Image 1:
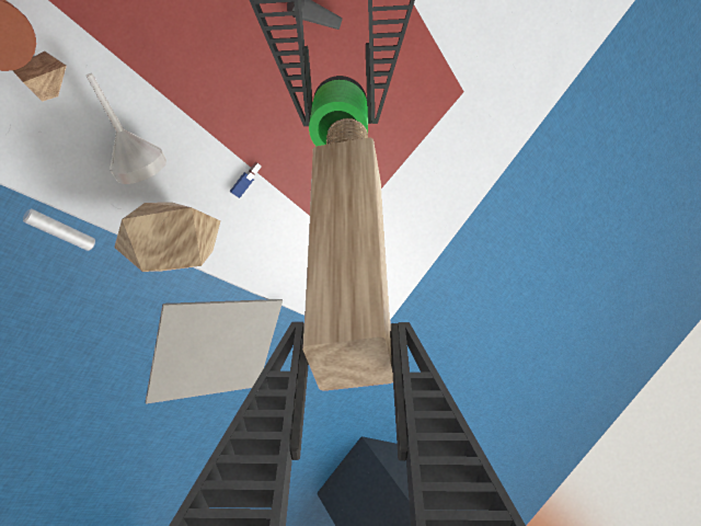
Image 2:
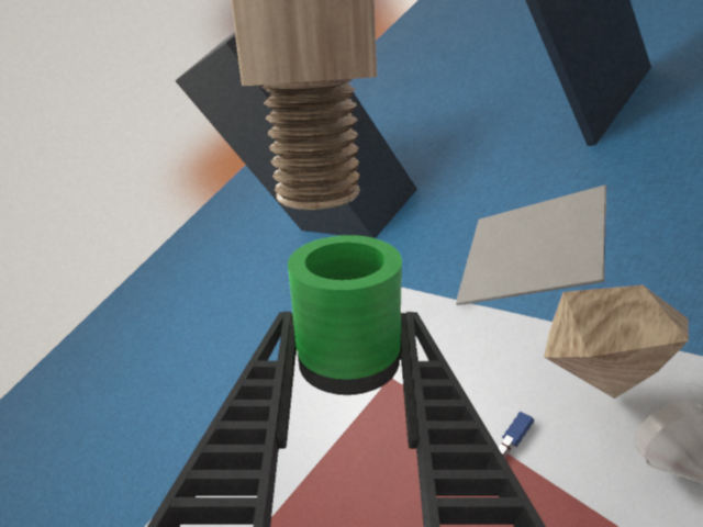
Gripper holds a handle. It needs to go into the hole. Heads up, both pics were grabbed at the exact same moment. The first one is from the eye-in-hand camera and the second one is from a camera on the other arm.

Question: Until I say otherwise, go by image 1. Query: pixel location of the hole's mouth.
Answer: (338, 130)
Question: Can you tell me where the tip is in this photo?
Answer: (347, 136)
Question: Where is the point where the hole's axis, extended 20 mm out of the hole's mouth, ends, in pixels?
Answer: (337, 154)
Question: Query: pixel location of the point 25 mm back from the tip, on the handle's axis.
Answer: (348, 174)
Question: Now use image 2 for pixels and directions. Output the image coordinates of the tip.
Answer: (318, 195)
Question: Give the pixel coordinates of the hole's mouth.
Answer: (344, 259)
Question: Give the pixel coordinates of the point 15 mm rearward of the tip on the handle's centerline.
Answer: (311, 113)
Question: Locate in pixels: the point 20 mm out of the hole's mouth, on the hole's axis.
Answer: (340, 168)
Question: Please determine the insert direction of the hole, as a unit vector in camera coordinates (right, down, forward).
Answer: [0.03, 0.88, 0.48]
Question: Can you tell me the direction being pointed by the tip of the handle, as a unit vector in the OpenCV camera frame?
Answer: [0.05, 0.89, 0.45]
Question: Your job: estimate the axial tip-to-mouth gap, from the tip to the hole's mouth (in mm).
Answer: 17
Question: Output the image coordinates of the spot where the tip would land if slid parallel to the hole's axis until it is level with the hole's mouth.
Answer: (323, 273)
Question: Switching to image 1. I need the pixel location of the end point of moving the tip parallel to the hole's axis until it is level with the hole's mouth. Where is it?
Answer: (348, 117)
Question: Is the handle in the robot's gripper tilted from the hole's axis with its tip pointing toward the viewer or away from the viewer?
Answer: Toward
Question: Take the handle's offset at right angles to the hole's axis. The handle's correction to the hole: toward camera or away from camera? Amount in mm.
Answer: Away from camera, 6 mm.
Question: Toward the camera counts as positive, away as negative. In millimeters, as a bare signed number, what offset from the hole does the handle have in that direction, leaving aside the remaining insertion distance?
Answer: 6
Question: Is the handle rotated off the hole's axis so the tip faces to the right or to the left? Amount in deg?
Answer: 1° left
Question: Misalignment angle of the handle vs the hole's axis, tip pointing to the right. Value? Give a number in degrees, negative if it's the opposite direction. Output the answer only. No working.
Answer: -1
